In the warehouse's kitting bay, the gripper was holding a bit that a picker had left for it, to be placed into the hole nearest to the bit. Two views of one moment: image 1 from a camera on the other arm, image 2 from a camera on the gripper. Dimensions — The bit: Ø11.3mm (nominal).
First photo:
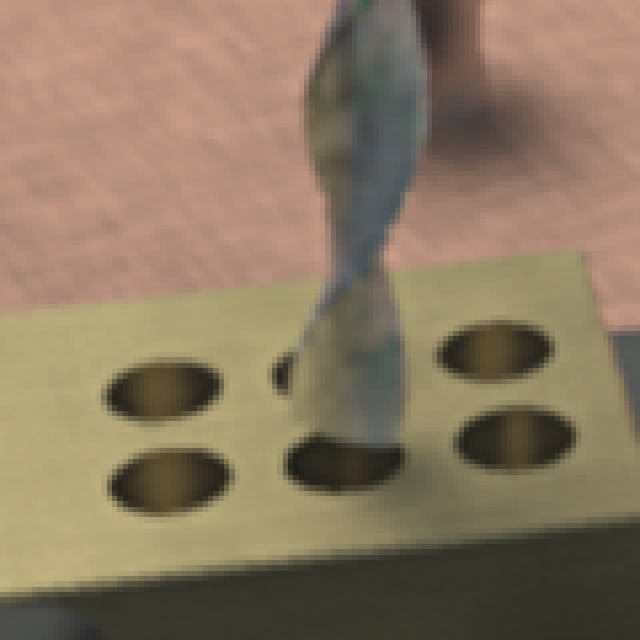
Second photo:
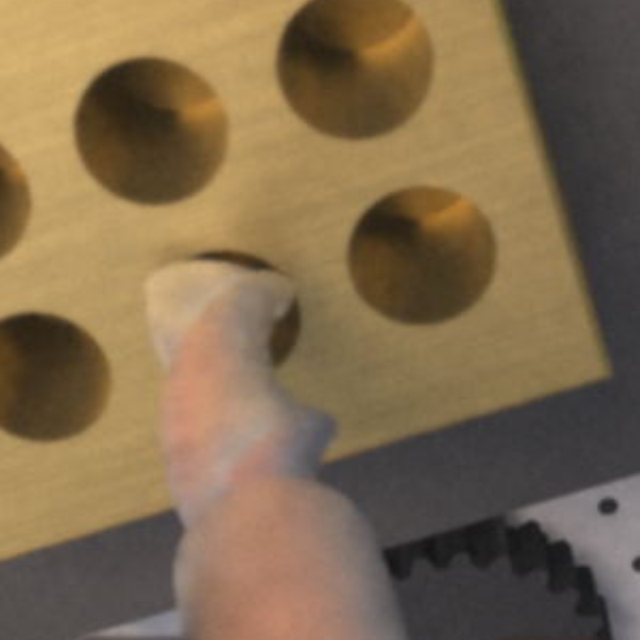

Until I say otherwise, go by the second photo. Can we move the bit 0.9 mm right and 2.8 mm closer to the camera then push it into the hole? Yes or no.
No. That move goes the wrong way. Tilt the bit's back end 5.9 degrees left and 7.4 degrees farther from the camera, pivoting on its leading end. Move the bit 0.9 mm right and 2.8 mm farther from the camera. Then slide it straight in.
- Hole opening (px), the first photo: [344, 459]
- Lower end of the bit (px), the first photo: [345, 426]
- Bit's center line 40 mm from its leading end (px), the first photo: [369, 29]
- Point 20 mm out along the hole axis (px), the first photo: [323, 275]
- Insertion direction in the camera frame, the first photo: [0.03, 0.84, 0.54]
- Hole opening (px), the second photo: [227, 318]
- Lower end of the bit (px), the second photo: [218, 293]
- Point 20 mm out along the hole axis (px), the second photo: [213, 438]
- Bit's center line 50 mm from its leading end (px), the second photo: [277, 568]
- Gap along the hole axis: 1.8 mm
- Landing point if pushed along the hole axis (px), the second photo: [220, 284]
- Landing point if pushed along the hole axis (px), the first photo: [346, 442]
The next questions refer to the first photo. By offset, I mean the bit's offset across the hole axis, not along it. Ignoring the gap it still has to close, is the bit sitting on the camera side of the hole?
No
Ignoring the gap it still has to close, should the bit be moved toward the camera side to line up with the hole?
Yes
